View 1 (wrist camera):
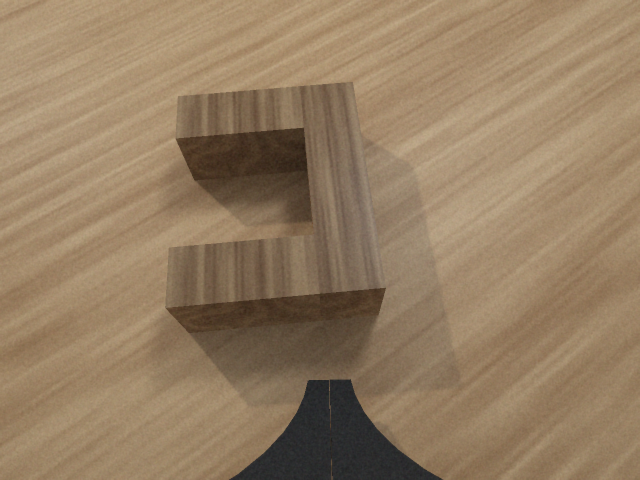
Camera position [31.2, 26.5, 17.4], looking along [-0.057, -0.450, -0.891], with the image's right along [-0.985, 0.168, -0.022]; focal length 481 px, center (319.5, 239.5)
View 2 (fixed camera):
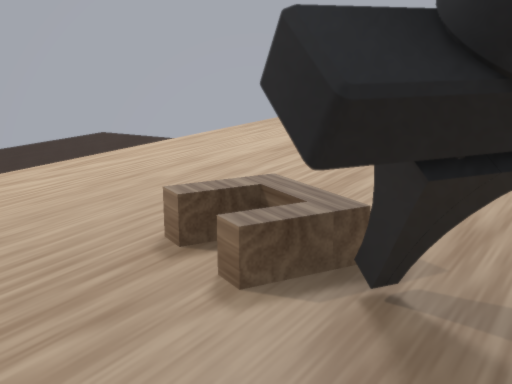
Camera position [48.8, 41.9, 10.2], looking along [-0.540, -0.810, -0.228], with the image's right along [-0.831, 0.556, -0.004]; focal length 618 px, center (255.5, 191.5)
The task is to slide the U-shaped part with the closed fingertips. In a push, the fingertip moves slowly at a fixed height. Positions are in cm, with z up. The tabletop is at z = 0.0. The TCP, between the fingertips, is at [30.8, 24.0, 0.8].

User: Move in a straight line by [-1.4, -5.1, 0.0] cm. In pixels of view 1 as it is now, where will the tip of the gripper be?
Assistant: [341, 255]

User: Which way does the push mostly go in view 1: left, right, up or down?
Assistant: up

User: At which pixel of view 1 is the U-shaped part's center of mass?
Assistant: [290, 200]

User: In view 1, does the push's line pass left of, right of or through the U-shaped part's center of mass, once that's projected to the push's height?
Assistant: Right of it

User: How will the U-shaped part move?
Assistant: It slides, and turns counterclockwise by about 10° (seen from above).
